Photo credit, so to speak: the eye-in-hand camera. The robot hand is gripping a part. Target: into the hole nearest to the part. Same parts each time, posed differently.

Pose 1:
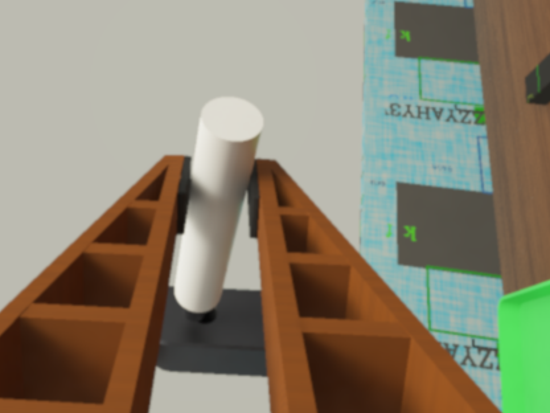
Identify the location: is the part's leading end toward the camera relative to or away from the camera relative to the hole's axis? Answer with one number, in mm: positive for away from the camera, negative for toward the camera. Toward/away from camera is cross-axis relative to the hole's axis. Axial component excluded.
-2.8
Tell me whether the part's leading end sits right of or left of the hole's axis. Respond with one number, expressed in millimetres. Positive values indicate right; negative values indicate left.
-3.4
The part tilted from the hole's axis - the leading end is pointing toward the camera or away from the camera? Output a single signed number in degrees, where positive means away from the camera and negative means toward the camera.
3
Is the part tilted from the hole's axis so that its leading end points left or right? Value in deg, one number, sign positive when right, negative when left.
-6
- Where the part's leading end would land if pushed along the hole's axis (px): [193, 320]
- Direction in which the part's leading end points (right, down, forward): [-0.11, 0.75, 0.66]
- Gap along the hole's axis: 5.0 mm

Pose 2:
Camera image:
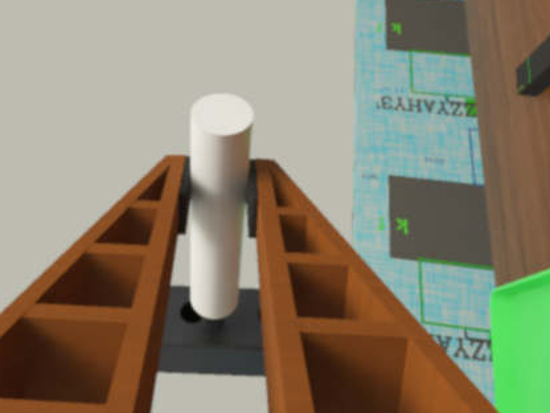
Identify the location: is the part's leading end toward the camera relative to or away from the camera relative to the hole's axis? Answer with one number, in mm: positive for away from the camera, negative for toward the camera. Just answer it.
-3.2
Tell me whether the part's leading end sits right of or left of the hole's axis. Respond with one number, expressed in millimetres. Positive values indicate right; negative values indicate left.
6.4
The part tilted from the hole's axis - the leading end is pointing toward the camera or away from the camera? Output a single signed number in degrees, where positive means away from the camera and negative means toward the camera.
0
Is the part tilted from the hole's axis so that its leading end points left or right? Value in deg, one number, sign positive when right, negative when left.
0
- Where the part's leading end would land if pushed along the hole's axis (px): [213, 322]
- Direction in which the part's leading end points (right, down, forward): [-0.01, 0.78, 0.62]
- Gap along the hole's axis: 1.1 mm
